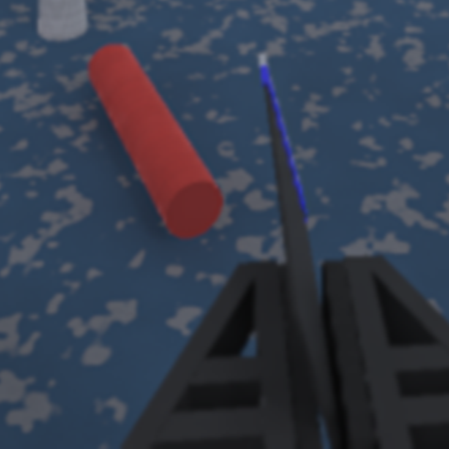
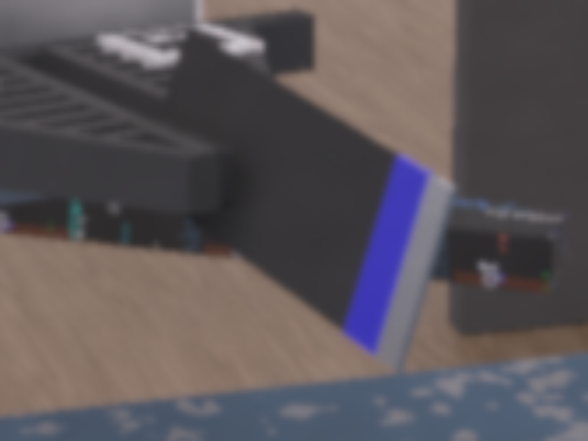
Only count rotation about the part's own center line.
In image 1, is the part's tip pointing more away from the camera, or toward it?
Away

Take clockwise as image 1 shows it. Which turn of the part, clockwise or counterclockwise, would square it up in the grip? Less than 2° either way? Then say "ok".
Clockwise
